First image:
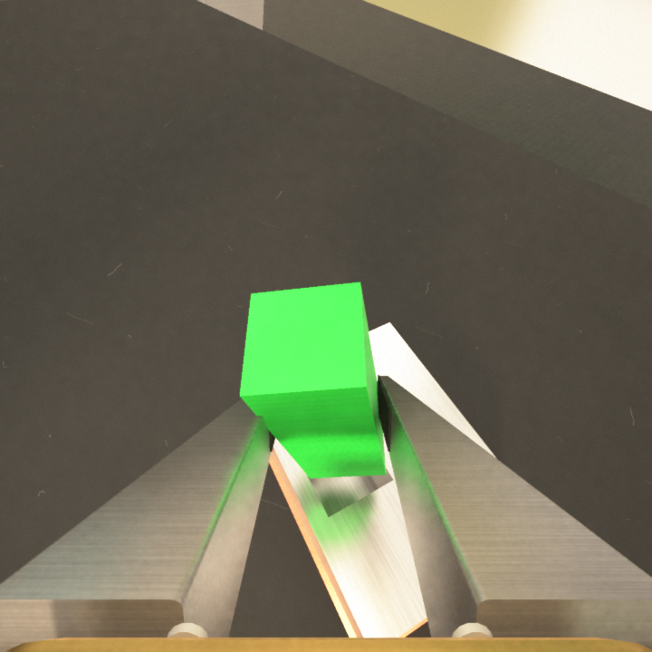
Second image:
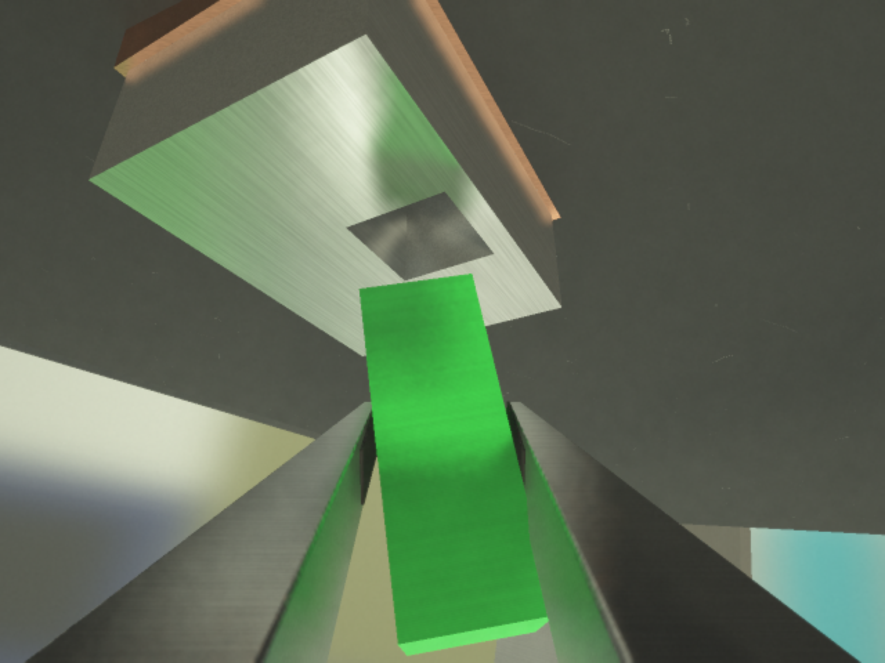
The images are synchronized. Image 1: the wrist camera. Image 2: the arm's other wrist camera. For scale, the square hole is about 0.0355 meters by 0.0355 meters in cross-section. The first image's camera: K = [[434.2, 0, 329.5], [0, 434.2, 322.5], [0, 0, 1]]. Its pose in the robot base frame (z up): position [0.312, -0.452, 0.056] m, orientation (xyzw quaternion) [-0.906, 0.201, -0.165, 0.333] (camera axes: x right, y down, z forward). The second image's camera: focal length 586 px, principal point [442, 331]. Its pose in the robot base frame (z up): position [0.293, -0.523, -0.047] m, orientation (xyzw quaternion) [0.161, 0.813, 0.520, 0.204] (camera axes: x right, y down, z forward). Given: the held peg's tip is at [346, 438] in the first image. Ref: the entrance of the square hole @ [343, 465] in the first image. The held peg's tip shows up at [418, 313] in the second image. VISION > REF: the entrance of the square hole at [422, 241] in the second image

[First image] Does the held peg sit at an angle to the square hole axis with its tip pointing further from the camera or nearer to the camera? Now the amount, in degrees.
6° further

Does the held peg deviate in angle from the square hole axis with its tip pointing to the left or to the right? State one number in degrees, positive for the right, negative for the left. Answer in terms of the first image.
9

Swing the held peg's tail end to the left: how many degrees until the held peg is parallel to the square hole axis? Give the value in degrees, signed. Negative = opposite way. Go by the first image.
-9

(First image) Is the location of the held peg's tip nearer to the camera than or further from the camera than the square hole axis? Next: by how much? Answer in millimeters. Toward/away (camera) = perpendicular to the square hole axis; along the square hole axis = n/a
3 mm further

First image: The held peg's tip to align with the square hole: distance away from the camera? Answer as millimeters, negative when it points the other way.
-3

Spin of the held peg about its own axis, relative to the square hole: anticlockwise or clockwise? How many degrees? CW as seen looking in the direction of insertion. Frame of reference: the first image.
28° clockwise

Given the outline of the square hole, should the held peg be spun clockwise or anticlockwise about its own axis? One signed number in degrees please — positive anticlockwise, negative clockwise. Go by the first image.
28

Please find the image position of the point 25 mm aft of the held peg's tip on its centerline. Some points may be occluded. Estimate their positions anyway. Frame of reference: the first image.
[338, 419]

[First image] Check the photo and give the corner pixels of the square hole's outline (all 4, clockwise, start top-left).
[294, 450], [356, 419], [393, 480], [328, 517]

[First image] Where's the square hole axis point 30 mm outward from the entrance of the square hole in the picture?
[344, 441]

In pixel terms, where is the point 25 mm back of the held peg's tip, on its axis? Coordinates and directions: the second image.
[430, 383]

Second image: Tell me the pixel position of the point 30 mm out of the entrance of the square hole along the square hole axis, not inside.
[421, 322]

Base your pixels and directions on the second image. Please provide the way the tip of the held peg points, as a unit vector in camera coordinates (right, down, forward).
[-0.16, -0.83, 0.53]

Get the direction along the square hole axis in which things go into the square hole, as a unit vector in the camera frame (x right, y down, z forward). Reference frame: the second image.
[0.00, -0.89, 0.46]

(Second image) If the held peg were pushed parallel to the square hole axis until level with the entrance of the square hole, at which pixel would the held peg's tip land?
[419, 246]

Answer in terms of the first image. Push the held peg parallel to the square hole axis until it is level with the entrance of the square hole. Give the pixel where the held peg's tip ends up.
[345, 459]
